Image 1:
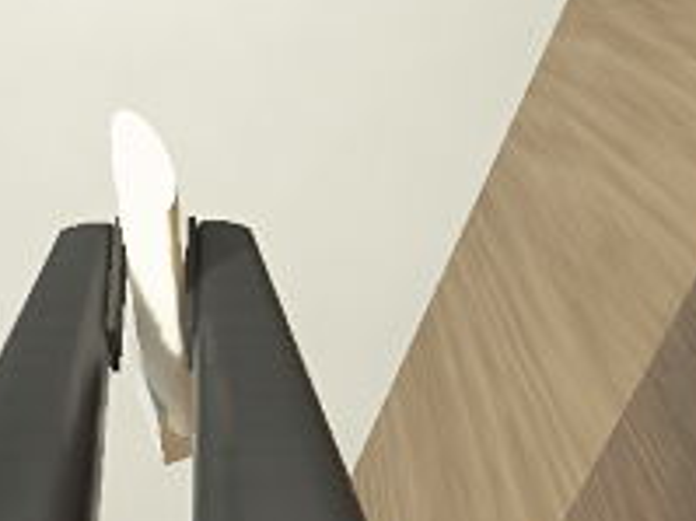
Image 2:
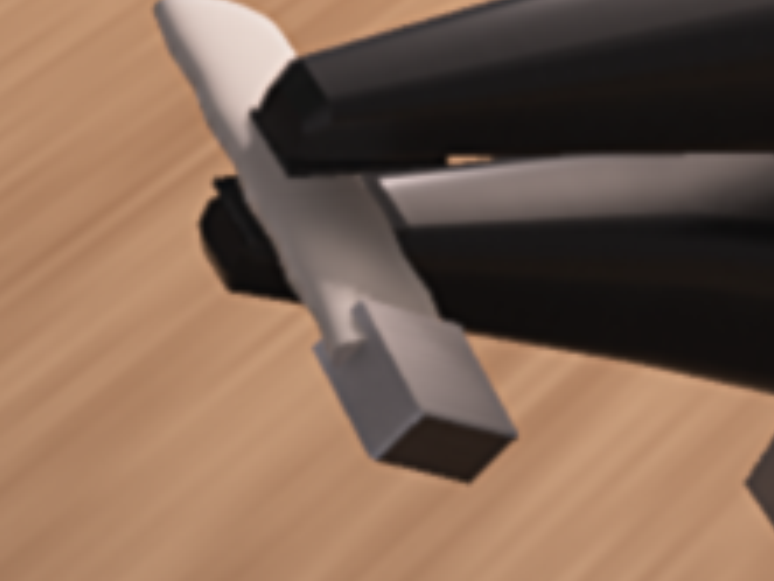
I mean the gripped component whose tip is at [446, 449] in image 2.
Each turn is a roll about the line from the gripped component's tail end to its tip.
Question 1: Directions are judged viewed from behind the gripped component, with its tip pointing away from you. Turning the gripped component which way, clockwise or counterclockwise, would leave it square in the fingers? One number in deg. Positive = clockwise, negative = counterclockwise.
+19

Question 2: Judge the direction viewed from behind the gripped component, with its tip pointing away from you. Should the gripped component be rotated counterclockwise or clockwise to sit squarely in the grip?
Clockwise

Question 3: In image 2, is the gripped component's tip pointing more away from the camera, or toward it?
Toward

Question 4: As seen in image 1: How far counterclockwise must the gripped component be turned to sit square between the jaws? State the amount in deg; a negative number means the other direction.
-19
